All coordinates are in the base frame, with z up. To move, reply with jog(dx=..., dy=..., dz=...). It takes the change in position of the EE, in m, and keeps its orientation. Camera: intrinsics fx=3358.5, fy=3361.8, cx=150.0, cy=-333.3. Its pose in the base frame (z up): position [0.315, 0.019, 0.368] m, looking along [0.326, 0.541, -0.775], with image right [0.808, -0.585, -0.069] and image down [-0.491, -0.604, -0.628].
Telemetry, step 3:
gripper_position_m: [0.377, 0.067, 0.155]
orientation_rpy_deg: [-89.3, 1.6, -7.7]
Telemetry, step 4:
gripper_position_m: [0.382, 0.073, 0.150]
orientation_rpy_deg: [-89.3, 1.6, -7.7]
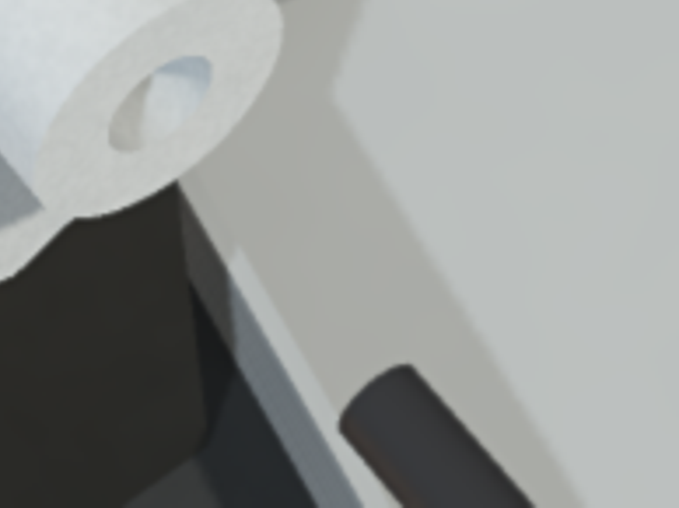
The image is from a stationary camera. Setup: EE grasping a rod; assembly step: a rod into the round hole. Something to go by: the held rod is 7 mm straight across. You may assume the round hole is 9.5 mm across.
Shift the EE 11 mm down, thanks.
jog(dx=0.000, dy=0.000, dz=-0.011)
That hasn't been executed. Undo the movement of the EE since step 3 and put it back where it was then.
jog(dx=-0.005, dy=-0.006, dz=0.005)
